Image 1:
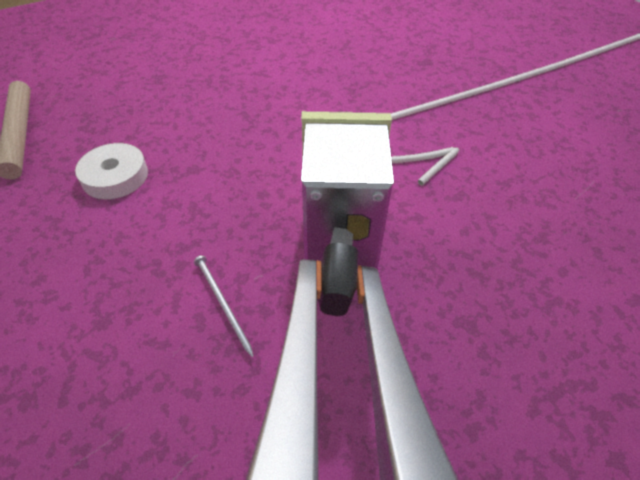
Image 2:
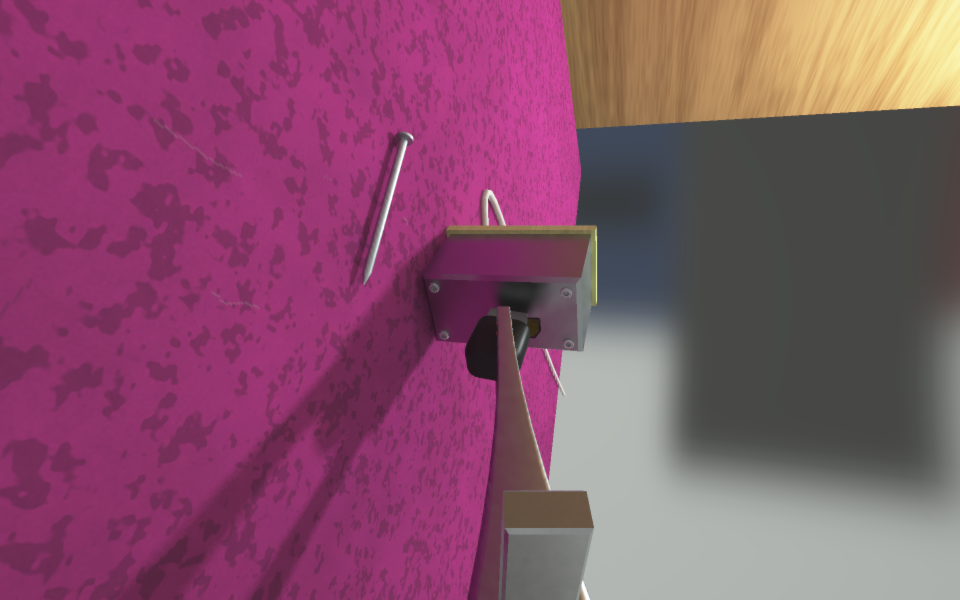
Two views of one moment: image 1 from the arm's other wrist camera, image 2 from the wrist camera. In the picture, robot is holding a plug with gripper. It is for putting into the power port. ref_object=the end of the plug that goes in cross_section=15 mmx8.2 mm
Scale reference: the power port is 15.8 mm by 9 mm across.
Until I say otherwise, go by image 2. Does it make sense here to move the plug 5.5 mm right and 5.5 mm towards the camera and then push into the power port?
No. That move goes the wrong way. Swing the plug's rear end 4 degrees away from the camera, pivoting on its tip. Turn it 8 degrees counterclockwise, as seen from its rear end. Shift the plug 5.5 mm right and 5.5 mm away from the camera. Then slide it straight in.
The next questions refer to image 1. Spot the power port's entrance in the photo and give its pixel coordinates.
(358, 227)
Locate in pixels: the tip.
(341, 240)
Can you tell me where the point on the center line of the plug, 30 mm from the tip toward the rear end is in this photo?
(335, 299)
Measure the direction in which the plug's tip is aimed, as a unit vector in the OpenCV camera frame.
[0.10, -0.74, 0.67]
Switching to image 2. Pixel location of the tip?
(508, 318)
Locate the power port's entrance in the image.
(520, 327)
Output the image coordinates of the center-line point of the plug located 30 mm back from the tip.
(490, 362)
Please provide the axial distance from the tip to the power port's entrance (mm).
4.6 mm
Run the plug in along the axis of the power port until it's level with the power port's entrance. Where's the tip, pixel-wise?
(511, 312)
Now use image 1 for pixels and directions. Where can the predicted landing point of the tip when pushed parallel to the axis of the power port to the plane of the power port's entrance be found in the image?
(341, 231)
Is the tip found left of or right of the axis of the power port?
Left
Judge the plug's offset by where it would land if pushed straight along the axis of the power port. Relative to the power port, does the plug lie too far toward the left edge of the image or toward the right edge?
It lies too far toward the left edge.
